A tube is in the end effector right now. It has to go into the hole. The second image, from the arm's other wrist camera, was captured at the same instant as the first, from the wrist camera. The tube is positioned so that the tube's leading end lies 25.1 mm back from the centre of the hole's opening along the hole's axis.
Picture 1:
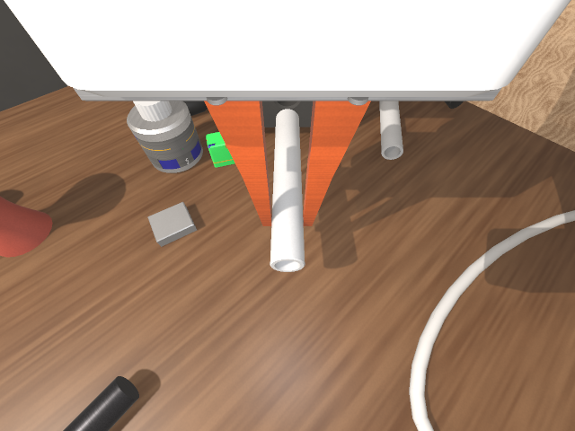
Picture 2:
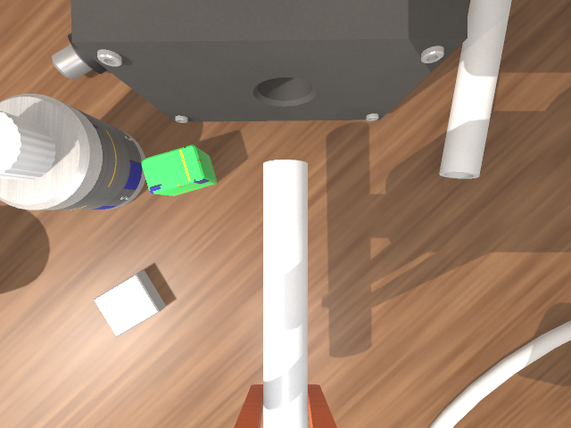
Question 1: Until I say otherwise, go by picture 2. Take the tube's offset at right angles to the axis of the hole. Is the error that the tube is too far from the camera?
Yes
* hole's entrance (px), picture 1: [287, 95]
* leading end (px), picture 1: [287, 119]
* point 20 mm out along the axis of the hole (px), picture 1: [287, 112]
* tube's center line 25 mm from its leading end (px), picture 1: [287, 143]
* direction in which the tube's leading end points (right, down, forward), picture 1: [0.00, -0.83, 0.55]
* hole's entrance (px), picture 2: [285, 93]
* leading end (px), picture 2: [285, 164]
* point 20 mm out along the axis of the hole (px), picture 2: [285, 149]
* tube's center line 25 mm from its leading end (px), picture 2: [285, 231]
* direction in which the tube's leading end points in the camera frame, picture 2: [0.00, -1.00, 0.00]
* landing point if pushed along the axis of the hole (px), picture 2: [284, 95]
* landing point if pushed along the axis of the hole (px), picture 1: [287, 98]
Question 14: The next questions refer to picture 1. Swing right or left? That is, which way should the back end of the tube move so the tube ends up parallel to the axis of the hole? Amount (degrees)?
1 degree right
